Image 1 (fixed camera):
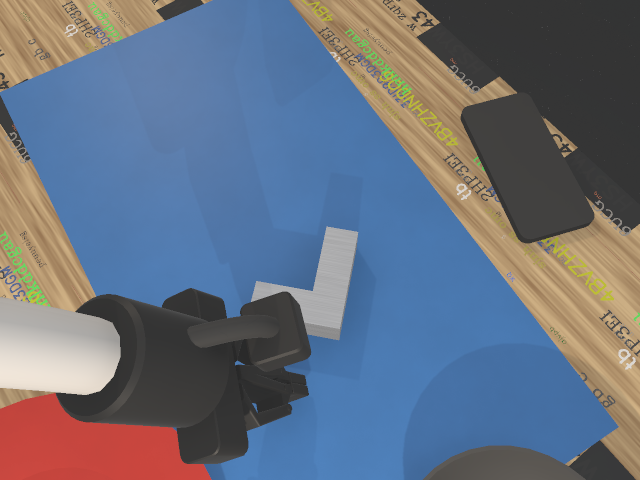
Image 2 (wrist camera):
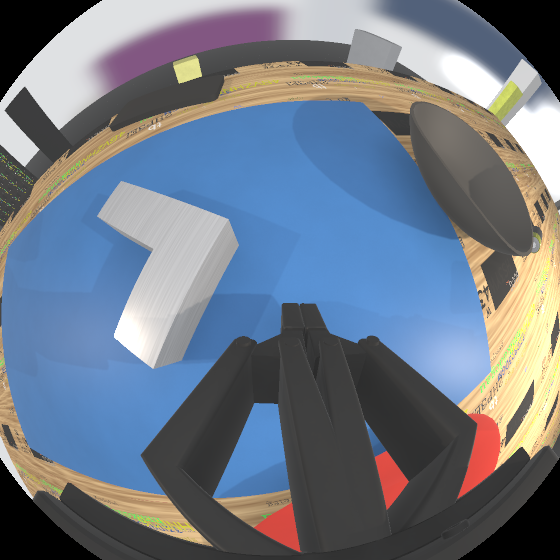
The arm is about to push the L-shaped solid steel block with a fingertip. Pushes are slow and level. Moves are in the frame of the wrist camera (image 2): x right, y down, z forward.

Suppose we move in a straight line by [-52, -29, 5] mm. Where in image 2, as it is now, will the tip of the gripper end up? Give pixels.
[201, 269]

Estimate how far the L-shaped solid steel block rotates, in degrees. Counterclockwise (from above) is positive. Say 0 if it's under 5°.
0

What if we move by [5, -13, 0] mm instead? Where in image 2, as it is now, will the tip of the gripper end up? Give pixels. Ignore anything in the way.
[307, 300]

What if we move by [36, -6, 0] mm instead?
[365, 313]

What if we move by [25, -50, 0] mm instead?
[344, 227]
